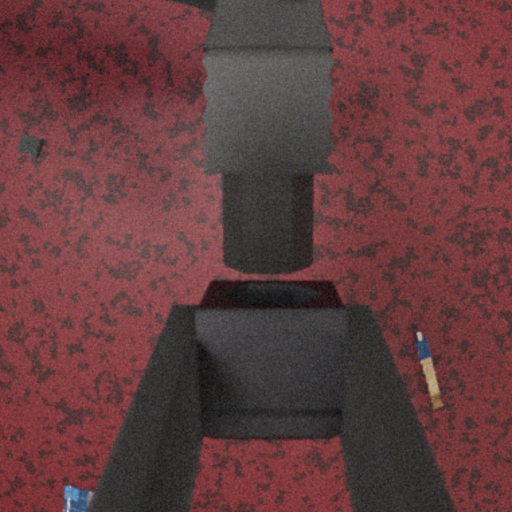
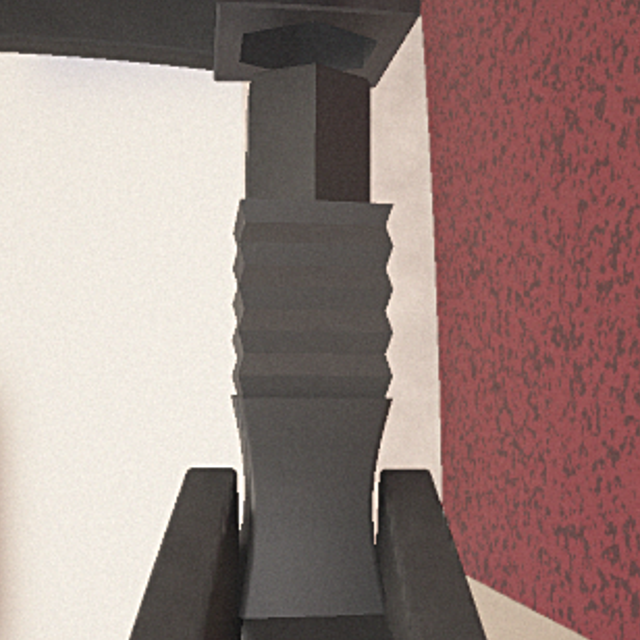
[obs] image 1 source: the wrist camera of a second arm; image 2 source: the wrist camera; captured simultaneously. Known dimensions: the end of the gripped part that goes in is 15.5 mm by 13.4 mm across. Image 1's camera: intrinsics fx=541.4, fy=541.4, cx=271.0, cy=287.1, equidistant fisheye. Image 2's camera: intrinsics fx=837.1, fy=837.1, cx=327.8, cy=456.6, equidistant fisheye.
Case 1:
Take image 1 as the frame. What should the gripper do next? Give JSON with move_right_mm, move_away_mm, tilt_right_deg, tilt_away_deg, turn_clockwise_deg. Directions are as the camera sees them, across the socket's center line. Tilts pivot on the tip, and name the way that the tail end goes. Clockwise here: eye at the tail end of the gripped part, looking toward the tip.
{"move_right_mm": 0.6, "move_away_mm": 0.0, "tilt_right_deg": 0, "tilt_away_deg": 0, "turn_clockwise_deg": 0}
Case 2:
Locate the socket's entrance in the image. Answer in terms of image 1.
(271, 293)
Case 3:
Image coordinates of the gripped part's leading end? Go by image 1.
(268, 266)
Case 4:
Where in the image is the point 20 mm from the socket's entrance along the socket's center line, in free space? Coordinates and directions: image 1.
(271, 177)
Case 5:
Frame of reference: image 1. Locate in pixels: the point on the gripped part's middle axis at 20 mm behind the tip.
(268, 149)
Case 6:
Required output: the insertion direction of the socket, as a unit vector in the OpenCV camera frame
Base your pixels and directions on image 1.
[0.00, 0.97, 0.23]
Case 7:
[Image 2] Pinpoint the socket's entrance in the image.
(306, 50)
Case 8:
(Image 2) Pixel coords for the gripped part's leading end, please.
(307, 85)
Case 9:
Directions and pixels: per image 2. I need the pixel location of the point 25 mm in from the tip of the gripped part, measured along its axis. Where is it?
(304, 297)
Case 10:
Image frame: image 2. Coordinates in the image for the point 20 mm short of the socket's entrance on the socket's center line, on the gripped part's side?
(305, 213)
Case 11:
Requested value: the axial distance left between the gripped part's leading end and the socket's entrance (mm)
4.8
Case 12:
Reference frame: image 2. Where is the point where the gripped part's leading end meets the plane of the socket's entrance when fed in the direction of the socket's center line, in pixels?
(307, 49)
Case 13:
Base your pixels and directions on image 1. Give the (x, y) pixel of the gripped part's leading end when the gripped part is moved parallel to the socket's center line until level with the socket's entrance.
(268, 293)
